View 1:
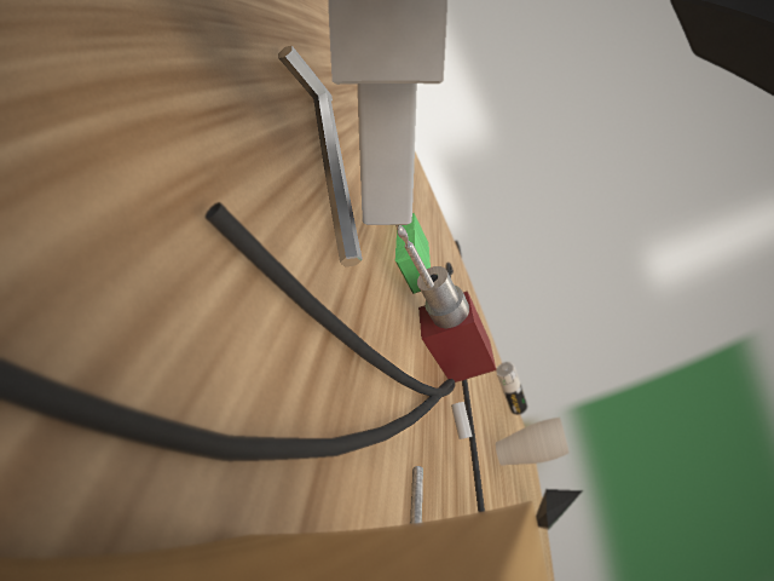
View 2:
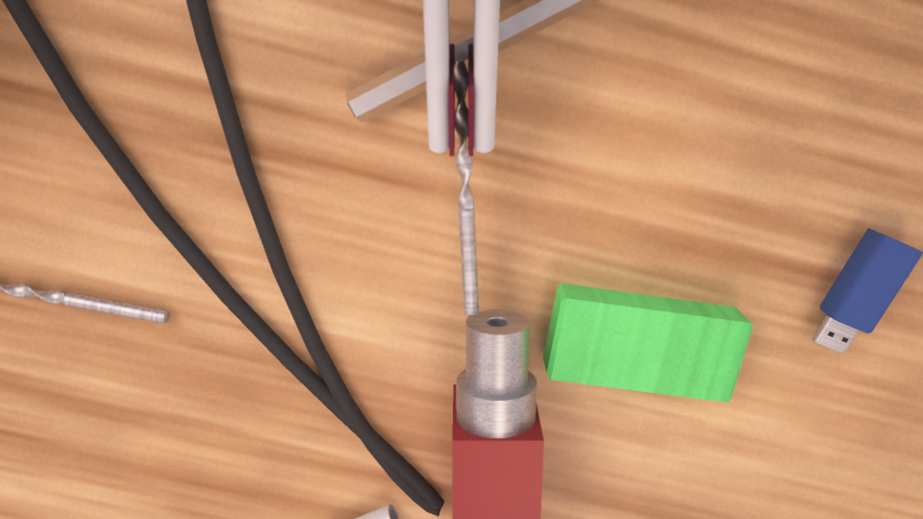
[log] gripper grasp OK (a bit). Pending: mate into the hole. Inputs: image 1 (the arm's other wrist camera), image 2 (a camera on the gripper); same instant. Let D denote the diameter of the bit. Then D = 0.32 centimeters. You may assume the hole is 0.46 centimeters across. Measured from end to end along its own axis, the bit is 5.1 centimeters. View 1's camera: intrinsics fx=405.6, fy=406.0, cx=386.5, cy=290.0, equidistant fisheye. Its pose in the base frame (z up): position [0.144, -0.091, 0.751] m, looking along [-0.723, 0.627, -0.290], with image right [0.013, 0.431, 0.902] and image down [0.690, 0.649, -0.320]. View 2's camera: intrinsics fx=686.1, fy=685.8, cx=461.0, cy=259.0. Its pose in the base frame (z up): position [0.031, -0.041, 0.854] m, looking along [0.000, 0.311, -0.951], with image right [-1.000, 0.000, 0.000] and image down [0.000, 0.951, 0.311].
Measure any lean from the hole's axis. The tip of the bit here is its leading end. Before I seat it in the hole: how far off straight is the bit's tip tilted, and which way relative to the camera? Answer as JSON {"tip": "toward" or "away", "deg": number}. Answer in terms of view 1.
{"tip": "away", "deg": 3}

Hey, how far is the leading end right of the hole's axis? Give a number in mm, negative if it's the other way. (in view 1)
-2.0

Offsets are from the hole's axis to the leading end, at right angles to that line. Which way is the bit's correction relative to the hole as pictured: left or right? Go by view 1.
Right

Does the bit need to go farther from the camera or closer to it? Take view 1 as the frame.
Farther from the camera, by 5.2 mm.
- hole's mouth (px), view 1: x=432, y=278
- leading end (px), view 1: x=430, y=285
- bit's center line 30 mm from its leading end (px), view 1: x=400, y=230
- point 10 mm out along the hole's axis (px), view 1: x=422, y=260
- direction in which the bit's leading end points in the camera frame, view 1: [0.41, 0.62, 0.67]
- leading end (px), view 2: x=471, y=313
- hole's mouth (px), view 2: x=497, y=321
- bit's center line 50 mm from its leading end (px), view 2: x=459, y=67
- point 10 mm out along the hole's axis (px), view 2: x=498, y=276
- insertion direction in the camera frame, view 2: [0.00, 0.95, 0.31]
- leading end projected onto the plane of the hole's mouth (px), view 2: x=471, y=320
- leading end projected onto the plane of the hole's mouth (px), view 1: x=431, y=287

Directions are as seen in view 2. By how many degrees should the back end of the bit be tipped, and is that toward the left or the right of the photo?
3°, toward the right.

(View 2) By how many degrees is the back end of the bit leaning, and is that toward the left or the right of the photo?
3°, toward the left.
